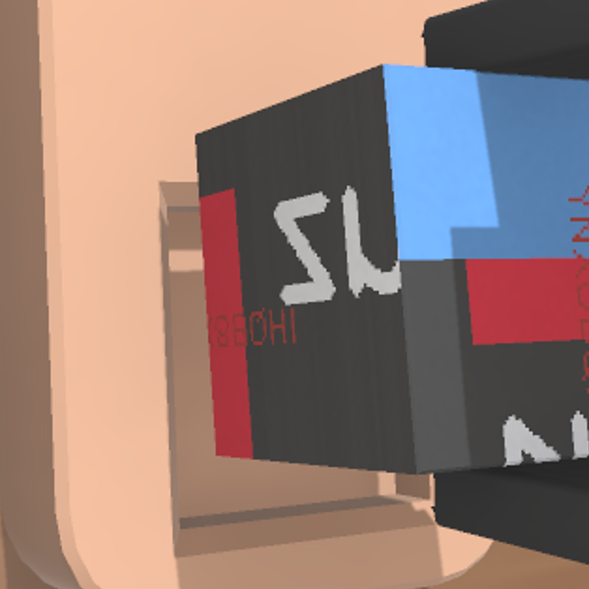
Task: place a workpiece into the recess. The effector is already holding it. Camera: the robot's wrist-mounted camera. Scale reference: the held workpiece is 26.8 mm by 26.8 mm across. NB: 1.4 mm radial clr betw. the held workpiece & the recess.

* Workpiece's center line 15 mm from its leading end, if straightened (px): (464, 282)
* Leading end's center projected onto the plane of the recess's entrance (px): (281, 293)
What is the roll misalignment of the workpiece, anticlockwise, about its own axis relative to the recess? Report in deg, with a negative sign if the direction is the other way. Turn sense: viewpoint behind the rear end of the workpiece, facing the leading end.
0.0
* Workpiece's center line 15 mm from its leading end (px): (464, 274)
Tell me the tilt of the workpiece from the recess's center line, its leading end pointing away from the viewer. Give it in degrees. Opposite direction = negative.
0.0
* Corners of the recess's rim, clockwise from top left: (178, 203), (430, 206), (445, 502), (191, 533)
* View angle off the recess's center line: 38.8°
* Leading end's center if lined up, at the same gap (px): (371, 361)
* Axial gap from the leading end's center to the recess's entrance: 7.3 mm
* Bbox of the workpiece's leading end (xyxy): [193, 135, 462, 455]
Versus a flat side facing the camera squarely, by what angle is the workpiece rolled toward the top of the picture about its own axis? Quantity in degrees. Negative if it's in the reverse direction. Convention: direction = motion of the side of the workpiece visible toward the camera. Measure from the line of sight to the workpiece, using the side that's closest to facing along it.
4.5
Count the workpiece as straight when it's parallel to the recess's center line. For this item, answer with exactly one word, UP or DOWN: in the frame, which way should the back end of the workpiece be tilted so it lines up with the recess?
DOWN
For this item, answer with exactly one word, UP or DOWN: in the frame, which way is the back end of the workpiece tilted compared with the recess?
UP
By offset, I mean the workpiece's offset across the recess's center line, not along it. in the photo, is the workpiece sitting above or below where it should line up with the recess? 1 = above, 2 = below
1
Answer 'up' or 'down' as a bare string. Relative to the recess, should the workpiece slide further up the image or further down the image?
down
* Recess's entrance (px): (318, 360)
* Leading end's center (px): (332, 290)
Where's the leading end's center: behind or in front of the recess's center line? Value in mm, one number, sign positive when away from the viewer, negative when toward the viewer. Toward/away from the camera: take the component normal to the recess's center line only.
-4.1
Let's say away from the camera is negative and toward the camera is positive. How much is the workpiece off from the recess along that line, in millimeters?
+4.1 mm
